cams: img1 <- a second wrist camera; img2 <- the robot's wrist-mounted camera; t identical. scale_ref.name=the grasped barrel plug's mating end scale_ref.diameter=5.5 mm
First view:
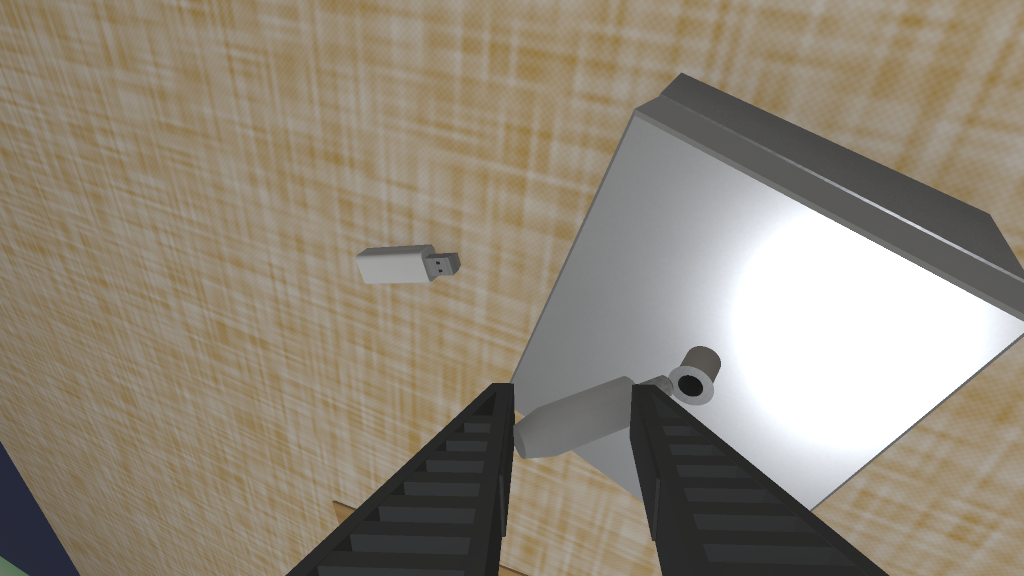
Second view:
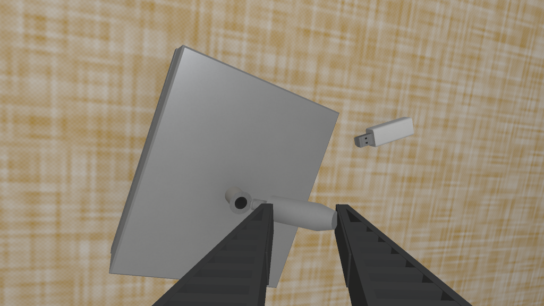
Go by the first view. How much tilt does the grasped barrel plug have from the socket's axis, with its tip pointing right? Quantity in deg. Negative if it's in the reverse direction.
32
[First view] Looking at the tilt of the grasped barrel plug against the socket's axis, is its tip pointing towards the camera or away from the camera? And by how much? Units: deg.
13 degrees towards
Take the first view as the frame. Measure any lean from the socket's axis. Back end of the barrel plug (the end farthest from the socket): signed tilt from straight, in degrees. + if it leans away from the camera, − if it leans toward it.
13°
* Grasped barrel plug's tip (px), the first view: [668, 384]
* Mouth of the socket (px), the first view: [690, 385]
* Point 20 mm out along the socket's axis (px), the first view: [664, 435]
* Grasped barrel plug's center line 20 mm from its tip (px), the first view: [599, 411]
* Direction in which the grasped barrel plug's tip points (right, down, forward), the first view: [0.90, -0.25, 0.35]
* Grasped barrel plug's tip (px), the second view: [252, 204]
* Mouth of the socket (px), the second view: [240, 202]
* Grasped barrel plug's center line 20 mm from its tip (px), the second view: [289, 211]
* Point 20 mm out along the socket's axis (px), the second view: [256, 219]
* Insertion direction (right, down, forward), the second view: [-0.41, -0.20, 0.89]
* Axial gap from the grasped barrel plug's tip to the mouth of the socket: 3 mm
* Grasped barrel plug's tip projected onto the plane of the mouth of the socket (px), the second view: [250, 202]
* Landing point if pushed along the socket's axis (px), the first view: [671, 378]
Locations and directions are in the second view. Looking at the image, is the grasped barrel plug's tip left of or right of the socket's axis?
Right
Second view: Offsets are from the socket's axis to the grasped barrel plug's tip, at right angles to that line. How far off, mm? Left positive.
-5 mm
